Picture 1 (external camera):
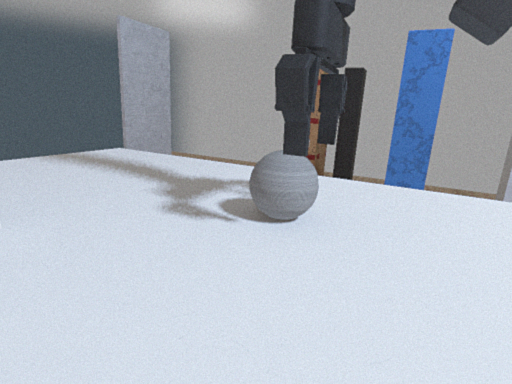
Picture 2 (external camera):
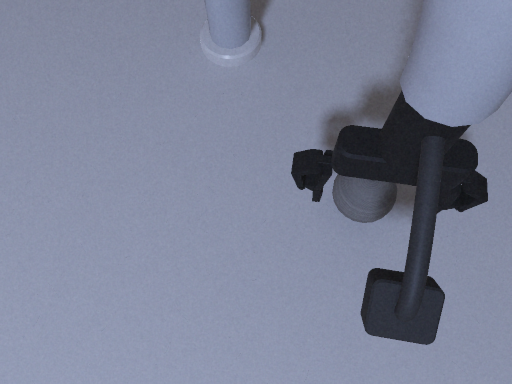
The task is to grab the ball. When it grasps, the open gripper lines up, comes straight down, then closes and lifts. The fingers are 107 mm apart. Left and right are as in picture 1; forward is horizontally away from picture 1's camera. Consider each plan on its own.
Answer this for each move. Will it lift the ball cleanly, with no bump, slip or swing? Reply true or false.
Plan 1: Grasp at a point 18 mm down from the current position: false
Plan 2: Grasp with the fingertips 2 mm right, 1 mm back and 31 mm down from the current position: false
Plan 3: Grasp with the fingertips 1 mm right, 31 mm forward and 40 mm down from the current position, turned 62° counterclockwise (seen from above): false
